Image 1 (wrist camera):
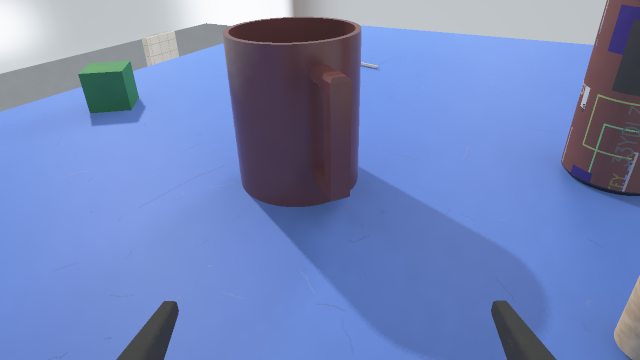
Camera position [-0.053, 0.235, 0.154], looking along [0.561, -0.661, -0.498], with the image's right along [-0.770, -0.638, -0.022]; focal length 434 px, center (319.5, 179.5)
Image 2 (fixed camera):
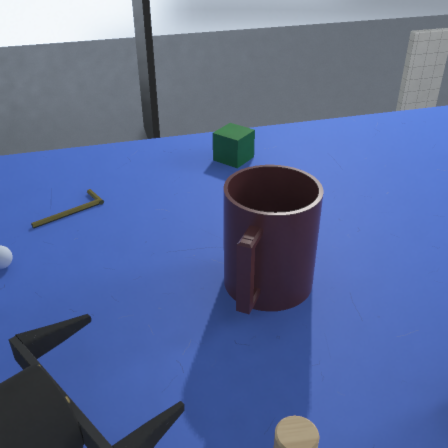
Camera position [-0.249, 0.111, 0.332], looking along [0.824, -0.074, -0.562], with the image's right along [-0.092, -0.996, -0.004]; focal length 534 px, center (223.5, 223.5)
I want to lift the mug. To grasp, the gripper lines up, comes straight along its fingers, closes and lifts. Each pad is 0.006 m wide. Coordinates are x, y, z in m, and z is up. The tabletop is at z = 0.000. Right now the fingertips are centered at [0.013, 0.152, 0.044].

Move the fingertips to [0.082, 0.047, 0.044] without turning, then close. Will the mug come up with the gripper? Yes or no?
Yes

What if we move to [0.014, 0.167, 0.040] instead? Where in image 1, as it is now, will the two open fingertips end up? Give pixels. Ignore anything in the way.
[140, 341] and [469, 342]

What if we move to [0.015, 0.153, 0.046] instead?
[171, 302] and [485, 301]
